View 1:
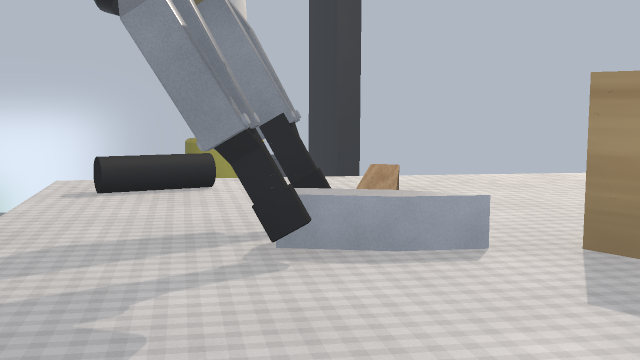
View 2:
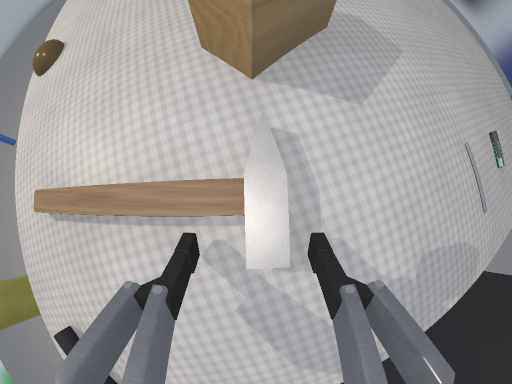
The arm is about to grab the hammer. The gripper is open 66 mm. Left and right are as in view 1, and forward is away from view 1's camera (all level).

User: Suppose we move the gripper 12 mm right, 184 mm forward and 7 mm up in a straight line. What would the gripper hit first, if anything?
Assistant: The hammer
